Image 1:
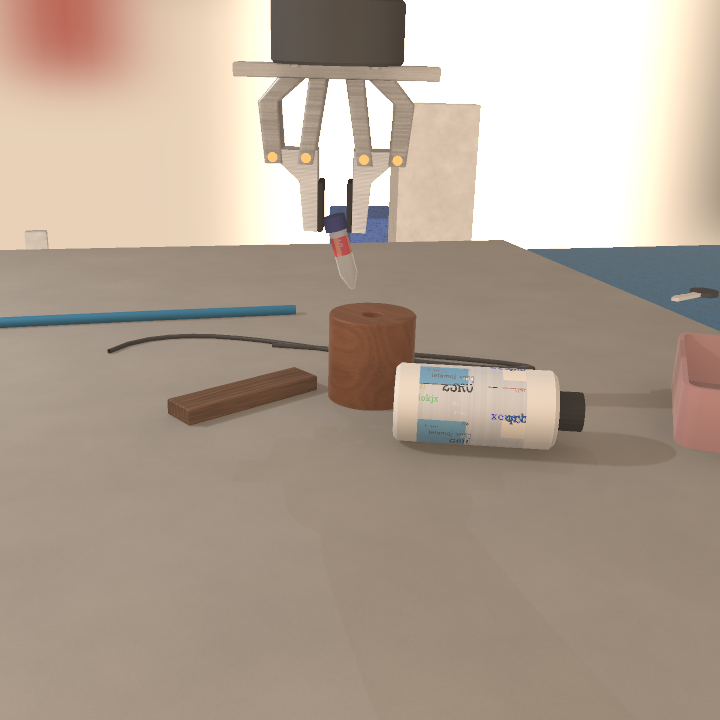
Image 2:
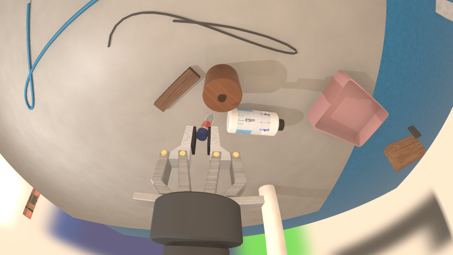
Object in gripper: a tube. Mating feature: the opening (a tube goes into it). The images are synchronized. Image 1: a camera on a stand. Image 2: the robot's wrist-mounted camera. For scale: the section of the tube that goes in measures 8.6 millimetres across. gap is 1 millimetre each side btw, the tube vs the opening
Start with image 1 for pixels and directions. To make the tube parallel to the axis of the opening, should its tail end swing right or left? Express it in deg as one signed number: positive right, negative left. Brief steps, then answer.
Leading end at (352, 289)
30 mm back along its center line: (336, 229)
If it were straight, that would be at (354, 227)
The difference has a component of 17.4 px left
At about 2.11 px/mm, that's 17.4 / 2.11 = 8.2 mm
Its tail end leans asin(8.2 / 30) = 16° that way, so its leading end points right
Answer: 16

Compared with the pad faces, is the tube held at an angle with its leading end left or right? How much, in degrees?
right, 16°

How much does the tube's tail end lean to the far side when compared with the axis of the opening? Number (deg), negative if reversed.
-1

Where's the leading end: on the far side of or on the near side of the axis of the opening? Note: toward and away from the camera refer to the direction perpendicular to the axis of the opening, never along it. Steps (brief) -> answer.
Image 1: leading end at (352, 289), opening at (373, 314)
Image 2: leading end at (212, 113), opening at (222, 98)
Let g be the gap along the axis, d the offset away from image 1's camera, and s the offset to the right in image 1
s ≈ -10.3 mm
In image 1 it looks 12.0 mm out along the axis: 0.97 g + 0.26 d = 12.0
In image 2 it looks 15.7 mm out along the axis: 0.52 g - 0.85 d + 0.06 s = 15.7
Solving: g = 15.0 mm, d = -10.0 mm
Answer: near side

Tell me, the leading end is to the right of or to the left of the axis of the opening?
left

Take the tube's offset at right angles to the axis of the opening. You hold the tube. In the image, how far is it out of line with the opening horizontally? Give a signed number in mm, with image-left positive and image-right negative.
+10.3 mm
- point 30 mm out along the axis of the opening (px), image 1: (374, 255)
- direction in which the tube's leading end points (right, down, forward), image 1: [0.25, 0.92, 0.32]
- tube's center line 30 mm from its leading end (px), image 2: (203, 132)
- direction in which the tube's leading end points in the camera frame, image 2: [0.22, -0.65, 0.73]
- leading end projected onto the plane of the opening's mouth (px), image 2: (213, 105)
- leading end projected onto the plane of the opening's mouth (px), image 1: (352, 319)

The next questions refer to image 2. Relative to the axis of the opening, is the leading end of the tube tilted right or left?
right

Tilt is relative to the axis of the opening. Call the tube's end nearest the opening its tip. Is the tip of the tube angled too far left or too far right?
Too far right
